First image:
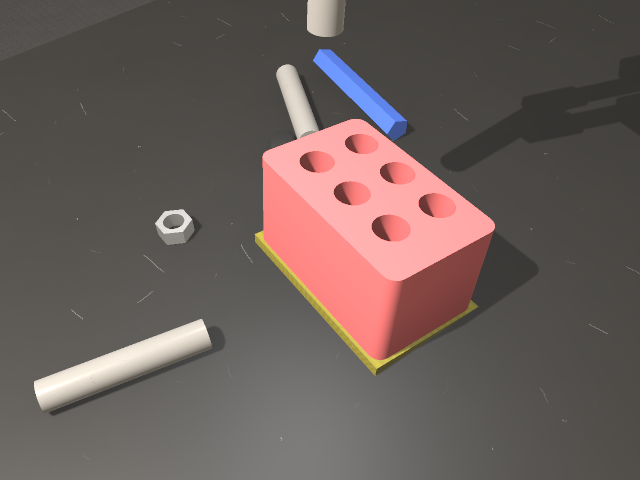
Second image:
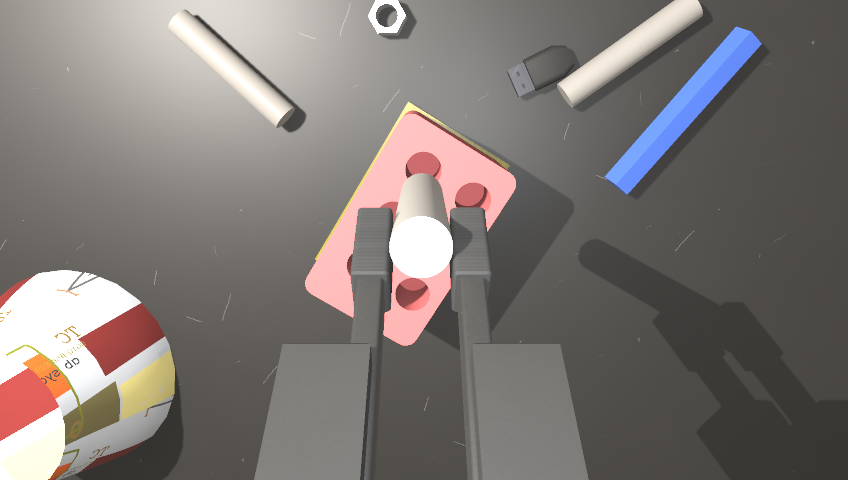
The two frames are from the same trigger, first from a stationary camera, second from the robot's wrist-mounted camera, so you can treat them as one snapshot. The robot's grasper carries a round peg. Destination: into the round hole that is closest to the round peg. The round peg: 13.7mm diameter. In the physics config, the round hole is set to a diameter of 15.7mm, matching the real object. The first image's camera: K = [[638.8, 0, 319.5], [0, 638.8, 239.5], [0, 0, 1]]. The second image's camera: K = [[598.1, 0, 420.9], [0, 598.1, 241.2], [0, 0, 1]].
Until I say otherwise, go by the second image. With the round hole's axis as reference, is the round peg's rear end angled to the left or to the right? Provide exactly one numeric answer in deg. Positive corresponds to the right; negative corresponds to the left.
0
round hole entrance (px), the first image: [317, 161]
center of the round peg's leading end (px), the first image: [325, 28]
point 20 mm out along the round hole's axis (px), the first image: [319, 123]
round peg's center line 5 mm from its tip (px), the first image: [325, 15]
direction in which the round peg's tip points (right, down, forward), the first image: [-0.05, 0.71, 0.70]
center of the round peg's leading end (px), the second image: [421, 193]
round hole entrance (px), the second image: [423, 170]
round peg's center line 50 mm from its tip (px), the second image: [421, 226]
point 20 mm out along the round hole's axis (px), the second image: [423, 176]
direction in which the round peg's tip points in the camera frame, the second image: [0.00, -0.24, 0.97]
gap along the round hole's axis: 62.8 mm
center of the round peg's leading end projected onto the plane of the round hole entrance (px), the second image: [421, 170]
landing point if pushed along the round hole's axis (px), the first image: [316, 162]
